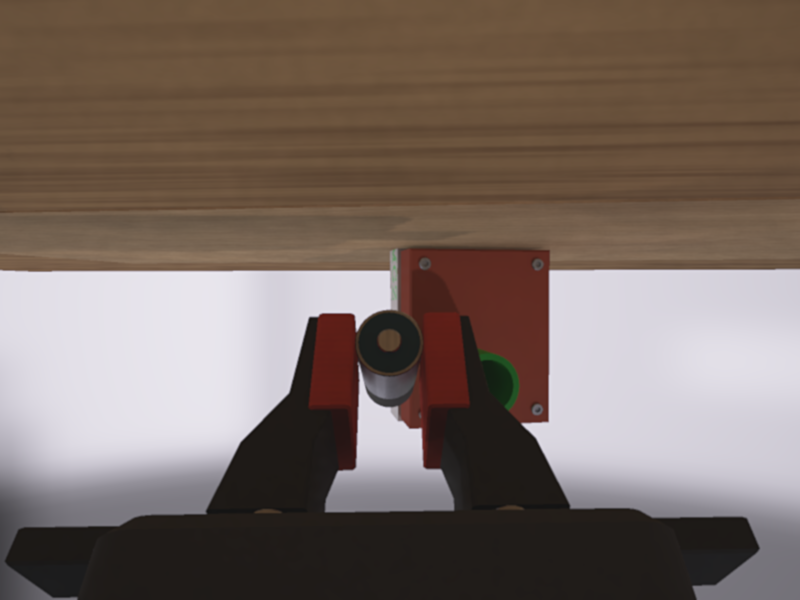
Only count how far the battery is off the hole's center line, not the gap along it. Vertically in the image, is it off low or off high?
High
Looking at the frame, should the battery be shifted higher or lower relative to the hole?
Lower
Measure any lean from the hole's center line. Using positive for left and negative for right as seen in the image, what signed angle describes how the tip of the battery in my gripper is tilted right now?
-9°
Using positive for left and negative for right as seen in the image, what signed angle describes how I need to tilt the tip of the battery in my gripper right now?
9°
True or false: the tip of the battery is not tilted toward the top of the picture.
True
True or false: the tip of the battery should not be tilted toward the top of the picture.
False
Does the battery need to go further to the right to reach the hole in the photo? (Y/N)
Y
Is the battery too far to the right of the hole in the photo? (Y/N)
N
